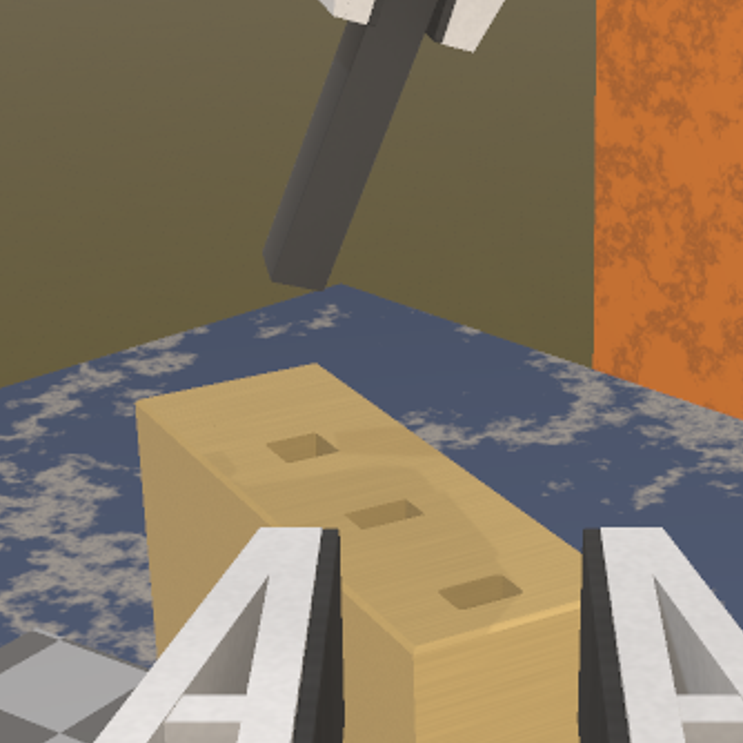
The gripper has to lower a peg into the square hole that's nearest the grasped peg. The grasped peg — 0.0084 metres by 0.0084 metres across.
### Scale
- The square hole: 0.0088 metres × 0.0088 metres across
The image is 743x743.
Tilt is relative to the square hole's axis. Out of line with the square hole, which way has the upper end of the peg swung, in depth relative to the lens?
Toward the lens

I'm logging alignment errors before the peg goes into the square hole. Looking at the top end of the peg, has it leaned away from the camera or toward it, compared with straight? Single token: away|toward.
toward

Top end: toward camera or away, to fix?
away

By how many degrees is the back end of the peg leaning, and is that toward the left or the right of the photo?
21°, toward the right.

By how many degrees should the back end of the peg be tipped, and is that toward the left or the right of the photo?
21°, toward the left.

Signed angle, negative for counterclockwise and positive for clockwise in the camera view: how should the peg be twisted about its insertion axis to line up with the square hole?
-12°
